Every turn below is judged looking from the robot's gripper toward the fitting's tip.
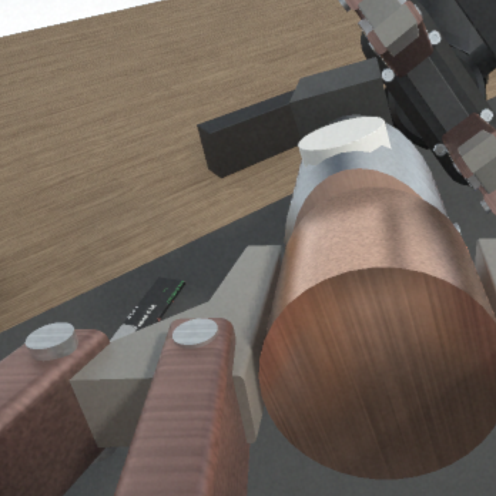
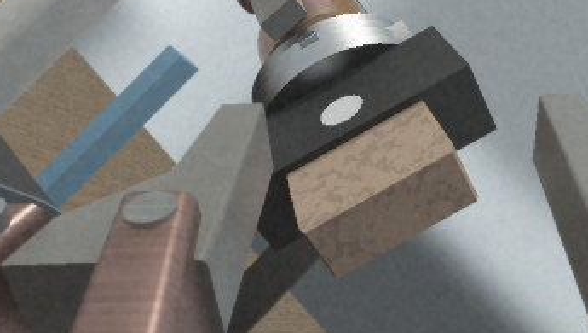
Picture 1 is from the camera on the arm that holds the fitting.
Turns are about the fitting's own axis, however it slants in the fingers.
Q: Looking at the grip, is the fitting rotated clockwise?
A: no
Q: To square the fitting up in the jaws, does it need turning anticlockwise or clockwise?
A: clockwise
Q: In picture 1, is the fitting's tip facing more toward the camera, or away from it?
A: away
